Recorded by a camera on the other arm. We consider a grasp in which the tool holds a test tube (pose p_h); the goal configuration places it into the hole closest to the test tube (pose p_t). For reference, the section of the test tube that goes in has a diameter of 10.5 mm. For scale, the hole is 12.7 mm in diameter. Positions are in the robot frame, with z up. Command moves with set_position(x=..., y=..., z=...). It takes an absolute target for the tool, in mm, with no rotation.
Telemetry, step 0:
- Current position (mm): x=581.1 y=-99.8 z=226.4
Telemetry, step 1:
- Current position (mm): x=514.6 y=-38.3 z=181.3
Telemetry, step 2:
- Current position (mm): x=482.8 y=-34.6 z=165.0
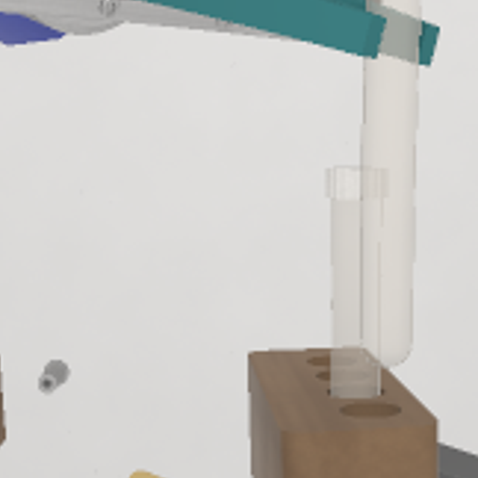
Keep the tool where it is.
set_position(x=482.8, y=-34.6, z=165.0)
